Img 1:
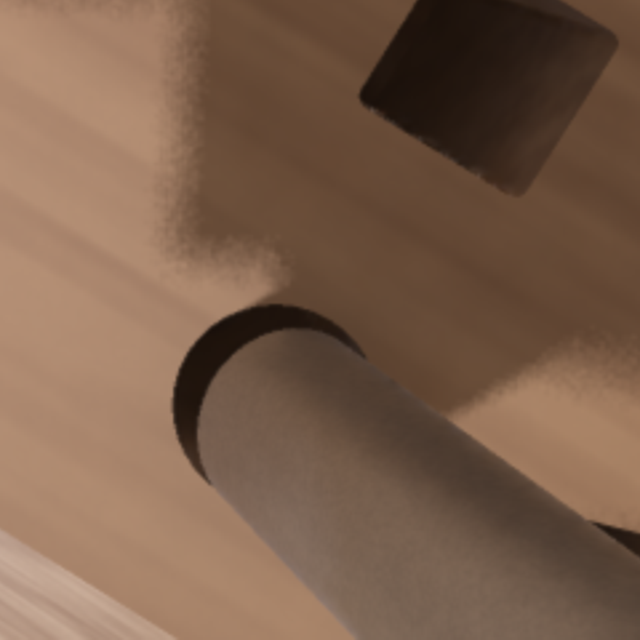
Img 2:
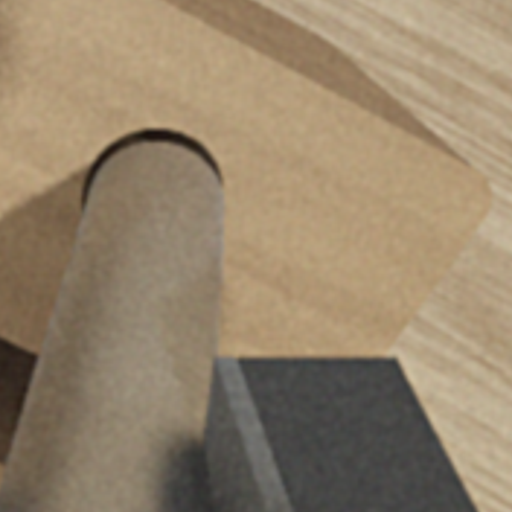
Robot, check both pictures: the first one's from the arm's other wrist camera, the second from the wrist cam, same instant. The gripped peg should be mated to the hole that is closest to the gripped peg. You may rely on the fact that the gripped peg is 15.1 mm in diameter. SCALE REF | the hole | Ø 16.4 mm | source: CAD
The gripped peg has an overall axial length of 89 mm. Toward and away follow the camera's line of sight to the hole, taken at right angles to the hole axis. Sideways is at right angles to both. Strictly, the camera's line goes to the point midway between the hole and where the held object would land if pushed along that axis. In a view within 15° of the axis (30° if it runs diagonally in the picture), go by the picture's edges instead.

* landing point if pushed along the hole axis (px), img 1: (278, 407)
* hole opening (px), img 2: (152, 194)
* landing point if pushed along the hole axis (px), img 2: (150, 194)

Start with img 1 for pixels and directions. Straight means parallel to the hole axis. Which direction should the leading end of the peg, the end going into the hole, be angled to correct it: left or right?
right

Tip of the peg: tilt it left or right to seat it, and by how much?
Right by 11°

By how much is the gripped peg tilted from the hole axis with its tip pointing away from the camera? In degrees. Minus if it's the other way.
-10

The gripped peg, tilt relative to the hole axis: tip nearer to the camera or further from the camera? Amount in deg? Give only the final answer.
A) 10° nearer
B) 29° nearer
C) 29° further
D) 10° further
A
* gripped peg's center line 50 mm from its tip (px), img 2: (119, 419)
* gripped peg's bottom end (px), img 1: (288, 424)
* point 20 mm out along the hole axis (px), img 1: (342, 519)
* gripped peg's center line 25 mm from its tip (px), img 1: (481, 594)

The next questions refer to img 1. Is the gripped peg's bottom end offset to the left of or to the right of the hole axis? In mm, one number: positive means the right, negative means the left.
0.1
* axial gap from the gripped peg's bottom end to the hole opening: 3.5 mm
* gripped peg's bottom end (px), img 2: (156, 205)
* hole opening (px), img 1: (275, 406)

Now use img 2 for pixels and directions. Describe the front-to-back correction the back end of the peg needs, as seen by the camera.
Leaning away from the camera

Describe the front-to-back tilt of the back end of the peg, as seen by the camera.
Leaning toward the camera

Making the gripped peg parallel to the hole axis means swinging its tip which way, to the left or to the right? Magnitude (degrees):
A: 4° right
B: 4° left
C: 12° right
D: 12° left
D
